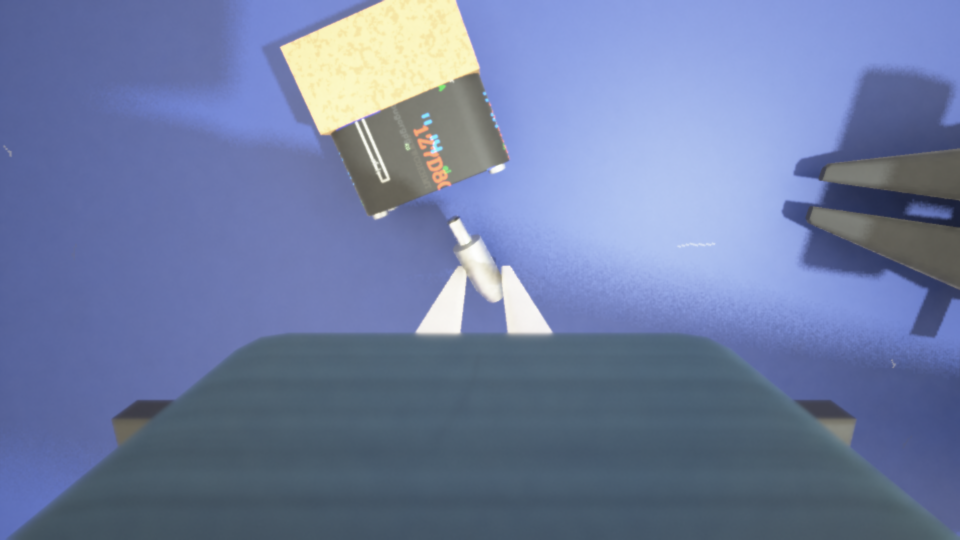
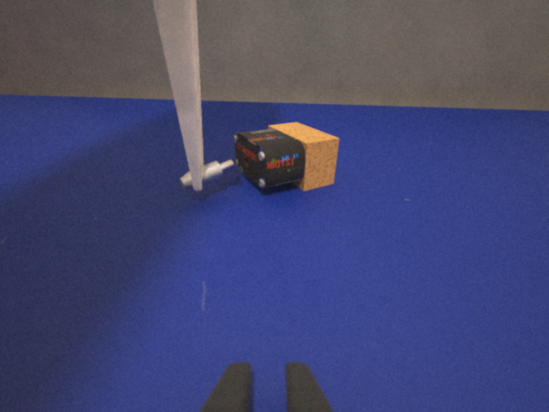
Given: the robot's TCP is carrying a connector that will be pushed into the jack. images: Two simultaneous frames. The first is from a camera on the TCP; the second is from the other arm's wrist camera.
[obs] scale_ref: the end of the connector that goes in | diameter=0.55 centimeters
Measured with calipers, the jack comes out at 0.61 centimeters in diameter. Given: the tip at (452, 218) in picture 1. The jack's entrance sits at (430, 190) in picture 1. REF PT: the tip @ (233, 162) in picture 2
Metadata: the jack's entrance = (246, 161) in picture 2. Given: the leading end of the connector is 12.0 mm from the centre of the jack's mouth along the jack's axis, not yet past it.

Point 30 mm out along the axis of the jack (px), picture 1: (460, 264)
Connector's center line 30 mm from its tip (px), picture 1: (488, 282)
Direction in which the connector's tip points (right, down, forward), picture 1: [-0.45, -0.79, -0.41]
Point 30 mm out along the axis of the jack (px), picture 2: (206, 168)
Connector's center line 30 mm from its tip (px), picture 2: (192, 179)
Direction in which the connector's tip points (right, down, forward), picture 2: [0.81, -0.43, 0.40]
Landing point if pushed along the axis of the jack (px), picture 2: (249, 160)
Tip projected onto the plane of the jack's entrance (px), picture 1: (439, 187)

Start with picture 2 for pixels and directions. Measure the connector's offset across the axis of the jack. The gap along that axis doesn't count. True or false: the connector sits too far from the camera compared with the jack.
False

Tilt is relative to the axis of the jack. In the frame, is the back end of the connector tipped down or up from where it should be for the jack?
down

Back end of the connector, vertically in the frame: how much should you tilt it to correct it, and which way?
12°, up

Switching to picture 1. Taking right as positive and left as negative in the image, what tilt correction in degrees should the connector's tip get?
7°
